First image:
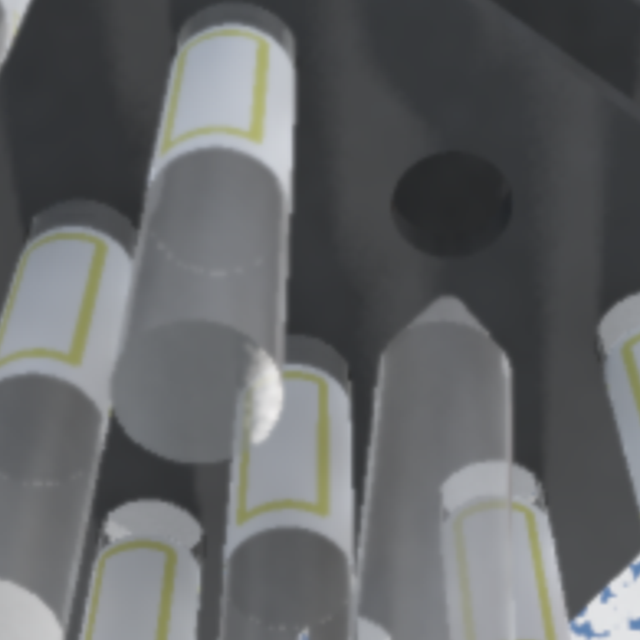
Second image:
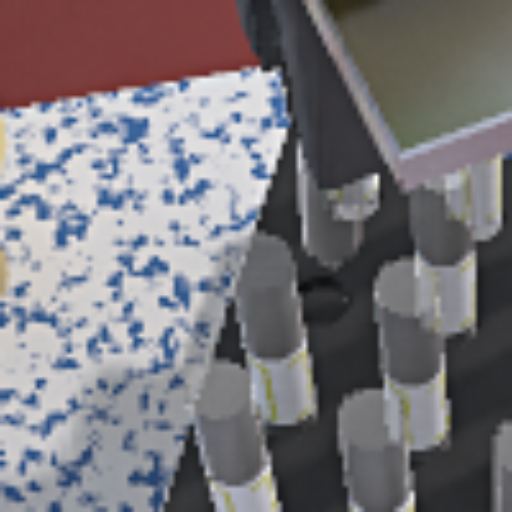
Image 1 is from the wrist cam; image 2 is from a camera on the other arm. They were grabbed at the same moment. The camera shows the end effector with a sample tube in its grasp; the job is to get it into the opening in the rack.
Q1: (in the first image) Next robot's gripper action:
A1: Tilt the sample tube's back end 6° to the right, pivoting on its tip. Move the sample tube 1.3 mm to the right and 2.3 mm toward the viewer. Then guide it straight in.
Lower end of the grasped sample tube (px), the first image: (447, 309)
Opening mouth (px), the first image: (451, 205)
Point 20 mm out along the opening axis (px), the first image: (473, 352)
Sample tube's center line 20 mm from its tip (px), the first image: (438, 492)
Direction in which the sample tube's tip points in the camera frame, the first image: [0.11, -0.41, 0.91]
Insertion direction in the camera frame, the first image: [0.02, -0.39, 0.92]
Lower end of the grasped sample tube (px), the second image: (332, 262)
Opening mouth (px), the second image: (320, 301)
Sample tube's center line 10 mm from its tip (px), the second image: (331, 230)
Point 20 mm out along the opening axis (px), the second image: (310, 229)
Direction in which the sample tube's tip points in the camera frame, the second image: [-0.06, 0.55, 0.83]
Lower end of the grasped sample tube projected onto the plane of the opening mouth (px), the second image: (337, 300)
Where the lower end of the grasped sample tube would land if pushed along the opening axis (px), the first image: (438, 233)
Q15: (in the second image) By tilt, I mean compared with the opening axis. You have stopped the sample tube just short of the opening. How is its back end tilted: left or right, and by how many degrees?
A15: Right, 3°
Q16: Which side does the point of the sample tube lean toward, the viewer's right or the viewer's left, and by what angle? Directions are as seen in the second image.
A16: The viewer's left, 3°
